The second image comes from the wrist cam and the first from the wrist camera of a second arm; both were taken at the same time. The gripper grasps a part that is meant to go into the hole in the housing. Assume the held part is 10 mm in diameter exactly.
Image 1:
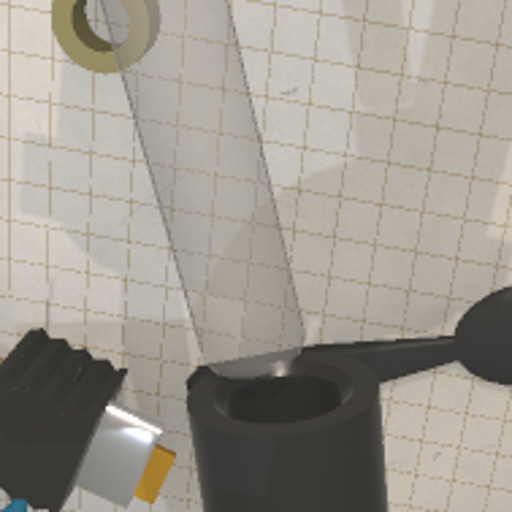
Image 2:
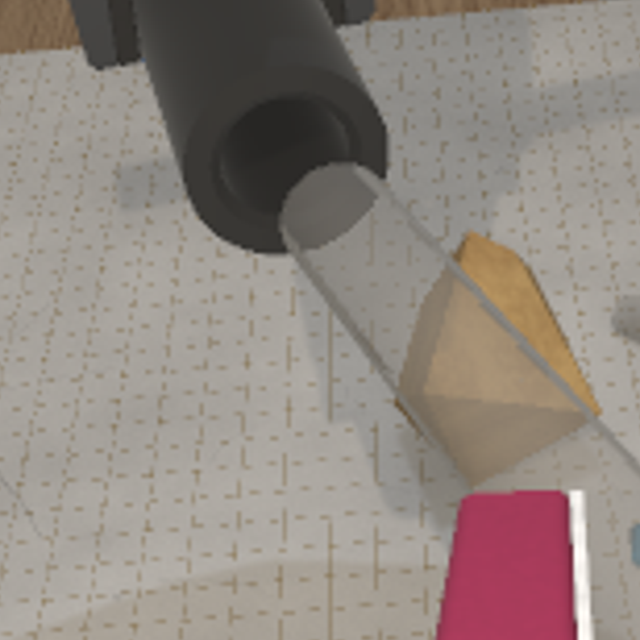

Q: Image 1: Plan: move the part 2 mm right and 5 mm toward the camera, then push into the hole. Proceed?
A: No. Swing the part's tail end 7° right and 4° away from the camera, pivoting on its tip. Then make that move, and slide it straight in.
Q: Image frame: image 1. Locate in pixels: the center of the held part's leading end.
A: [255, 353]
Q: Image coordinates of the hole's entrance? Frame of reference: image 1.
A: [283, 391]
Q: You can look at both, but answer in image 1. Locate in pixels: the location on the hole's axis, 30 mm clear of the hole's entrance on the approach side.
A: [244, 50]
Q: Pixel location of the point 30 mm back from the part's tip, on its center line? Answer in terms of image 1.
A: [172, 31]
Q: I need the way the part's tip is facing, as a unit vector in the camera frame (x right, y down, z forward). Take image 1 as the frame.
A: [0.17, 0.78, 0.61]
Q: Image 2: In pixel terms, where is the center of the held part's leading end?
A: [333, 214]
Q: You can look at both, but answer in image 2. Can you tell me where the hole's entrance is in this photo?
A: [287, 162]
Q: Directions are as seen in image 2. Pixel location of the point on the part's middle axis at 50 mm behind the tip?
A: [550, 478]
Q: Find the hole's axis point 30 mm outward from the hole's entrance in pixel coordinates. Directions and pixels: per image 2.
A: [362, 340]
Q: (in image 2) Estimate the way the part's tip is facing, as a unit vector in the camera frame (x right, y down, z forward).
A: [-0.31, -0.40, 0.86]
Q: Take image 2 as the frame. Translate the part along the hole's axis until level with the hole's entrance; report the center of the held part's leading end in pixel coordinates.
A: [329, 206]
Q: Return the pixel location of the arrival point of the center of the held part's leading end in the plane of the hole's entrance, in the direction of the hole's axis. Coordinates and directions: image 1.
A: [257, 368]
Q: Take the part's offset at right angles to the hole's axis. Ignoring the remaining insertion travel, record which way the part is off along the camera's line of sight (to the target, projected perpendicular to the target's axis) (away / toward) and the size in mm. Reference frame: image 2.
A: Away, 6 mm
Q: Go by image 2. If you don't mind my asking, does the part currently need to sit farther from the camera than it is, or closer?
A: closer
